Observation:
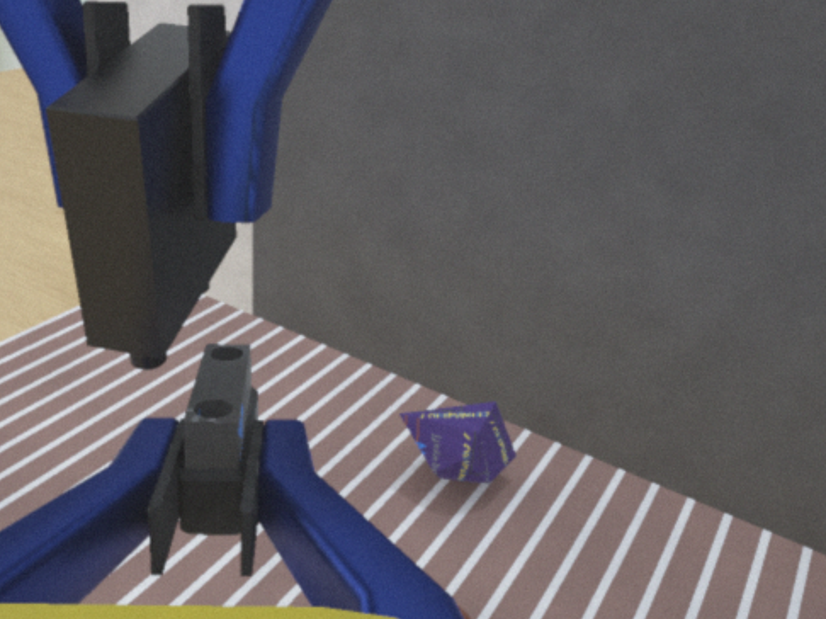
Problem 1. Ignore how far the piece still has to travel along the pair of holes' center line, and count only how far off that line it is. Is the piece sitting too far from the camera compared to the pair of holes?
Yes
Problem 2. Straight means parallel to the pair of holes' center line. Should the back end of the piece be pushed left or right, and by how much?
Right, 2°
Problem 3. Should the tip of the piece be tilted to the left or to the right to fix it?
The tip should be tilted to the left.
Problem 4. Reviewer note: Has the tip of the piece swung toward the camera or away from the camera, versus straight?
The tip has swung 15° away from the camera.
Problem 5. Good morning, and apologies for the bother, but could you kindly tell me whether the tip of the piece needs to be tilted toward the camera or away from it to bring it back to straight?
Toward
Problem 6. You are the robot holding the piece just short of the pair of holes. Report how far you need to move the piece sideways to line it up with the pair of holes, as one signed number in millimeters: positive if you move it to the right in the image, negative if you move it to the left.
+8.8 mm
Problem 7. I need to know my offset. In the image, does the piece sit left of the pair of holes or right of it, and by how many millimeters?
Left of it, 8.8 mm
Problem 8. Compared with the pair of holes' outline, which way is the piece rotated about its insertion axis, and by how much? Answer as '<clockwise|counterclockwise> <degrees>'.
clockwise 13
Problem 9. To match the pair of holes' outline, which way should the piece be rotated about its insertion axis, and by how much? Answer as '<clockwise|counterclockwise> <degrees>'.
counterclockwise 13
